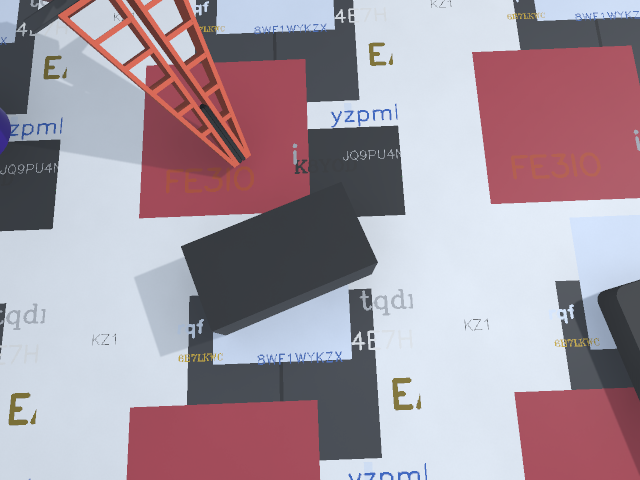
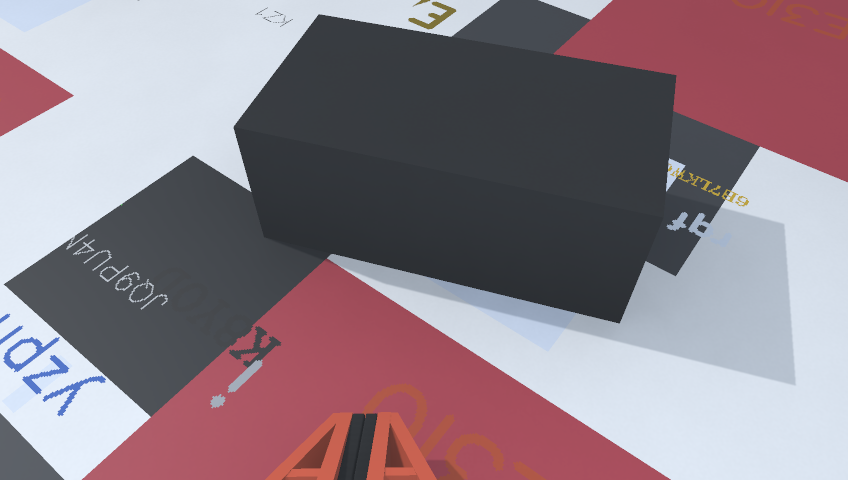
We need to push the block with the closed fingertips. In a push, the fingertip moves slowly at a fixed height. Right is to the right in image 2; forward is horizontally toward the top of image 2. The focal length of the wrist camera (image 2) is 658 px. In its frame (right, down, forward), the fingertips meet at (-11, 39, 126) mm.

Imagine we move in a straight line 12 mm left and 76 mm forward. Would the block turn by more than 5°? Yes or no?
Yes

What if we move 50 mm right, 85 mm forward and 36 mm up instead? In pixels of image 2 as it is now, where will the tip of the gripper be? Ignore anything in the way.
(593, 27)

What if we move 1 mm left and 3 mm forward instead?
(363, 425)
